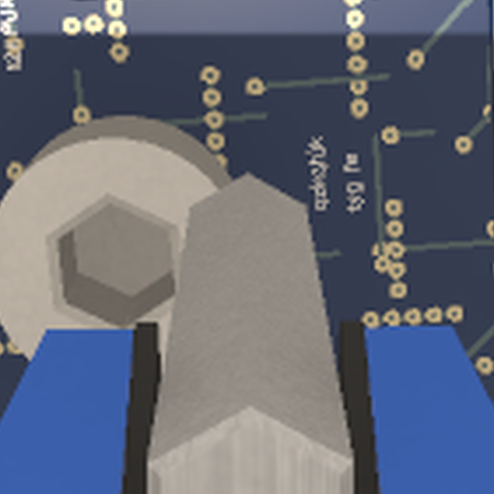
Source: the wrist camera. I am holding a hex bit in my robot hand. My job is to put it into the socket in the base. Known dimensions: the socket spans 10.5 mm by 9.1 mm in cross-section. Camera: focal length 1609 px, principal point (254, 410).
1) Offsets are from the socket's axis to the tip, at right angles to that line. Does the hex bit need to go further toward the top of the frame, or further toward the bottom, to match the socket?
Further toward the bottom

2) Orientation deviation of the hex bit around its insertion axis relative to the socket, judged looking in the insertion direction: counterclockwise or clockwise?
clockwise

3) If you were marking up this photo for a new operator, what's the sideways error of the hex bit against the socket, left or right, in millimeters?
Right, 11 mm

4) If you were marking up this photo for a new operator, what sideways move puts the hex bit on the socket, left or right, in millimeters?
Left, 11 mm
